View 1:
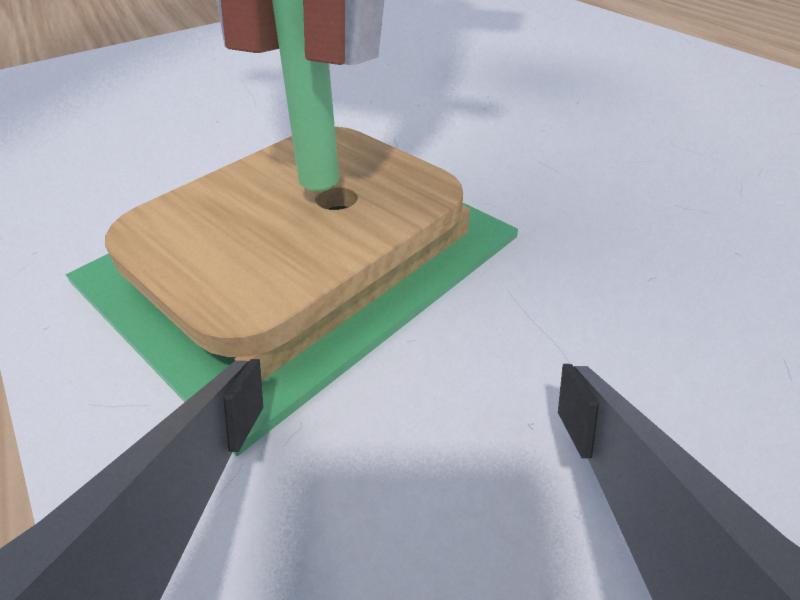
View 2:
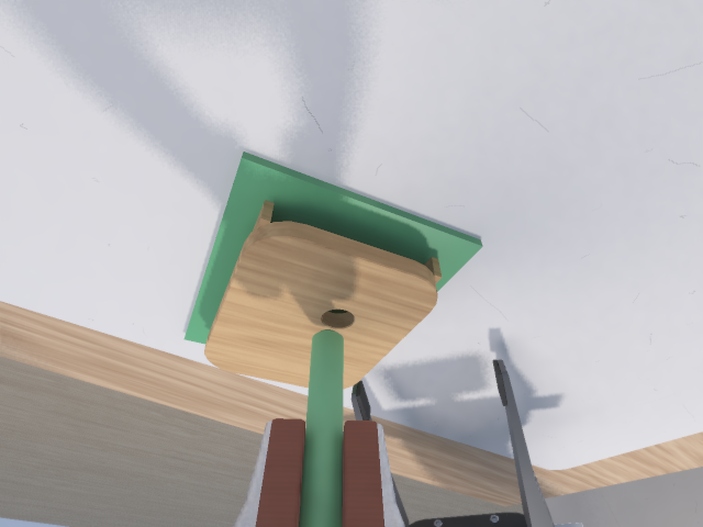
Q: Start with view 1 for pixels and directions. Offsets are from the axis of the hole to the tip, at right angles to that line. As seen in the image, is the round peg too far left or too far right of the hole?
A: Too far left
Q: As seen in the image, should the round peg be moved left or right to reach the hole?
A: Right
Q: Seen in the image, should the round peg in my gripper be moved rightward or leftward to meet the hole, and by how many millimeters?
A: Rightward, 4.4 mm
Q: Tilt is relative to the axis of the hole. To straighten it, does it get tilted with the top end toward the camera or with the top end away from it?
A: Top toward
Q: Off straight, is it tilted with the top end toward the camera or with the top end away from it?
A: Top away
